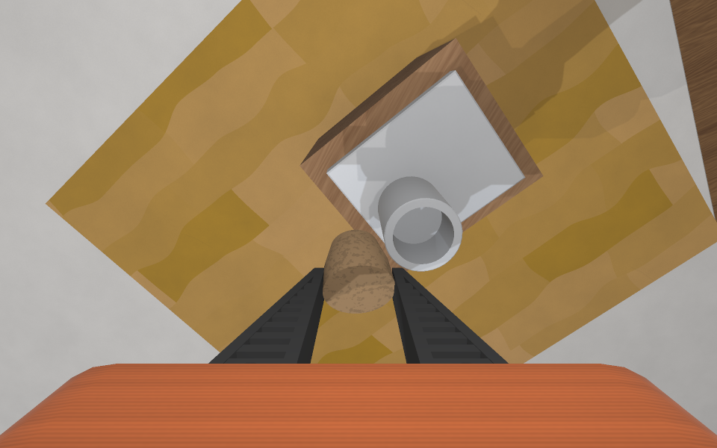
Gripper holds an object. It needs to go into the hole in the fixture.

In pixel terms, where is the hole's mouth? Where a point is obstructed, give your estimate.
(423, 236)
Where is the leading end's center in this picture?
(354, 247)
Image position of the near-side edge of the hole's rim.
(417, 207)
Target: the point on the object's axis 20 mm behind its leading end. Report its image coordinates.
(358, 285)
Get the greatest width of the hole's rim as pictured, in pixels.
62 px
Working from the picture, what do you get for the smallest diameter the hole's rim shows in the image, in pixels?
56 px
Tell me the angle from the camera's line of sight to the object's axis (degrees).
44°
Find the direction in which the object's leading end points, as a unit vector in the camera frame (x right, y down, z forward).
[-0.09, -0.64, 0.76]
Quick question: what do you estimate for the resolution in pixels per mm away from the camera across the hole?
2.2
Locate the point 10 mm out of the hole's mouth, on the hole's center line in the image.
(428, 245)
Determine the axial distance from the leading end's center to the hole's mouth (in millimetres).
3.6 mm
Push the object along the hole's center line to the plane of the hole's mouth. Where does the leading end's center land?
(354, 244)
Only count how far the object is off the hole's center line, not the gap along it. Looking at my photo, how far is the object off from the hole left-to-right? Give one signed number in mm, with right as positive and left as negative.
-28.3 mm
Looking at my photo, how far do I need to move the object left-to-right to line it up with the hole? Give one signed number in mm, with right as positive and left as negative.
+28.3 mm
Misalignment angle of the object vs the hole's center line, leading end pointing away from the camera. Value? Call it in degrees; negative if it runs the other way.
-21
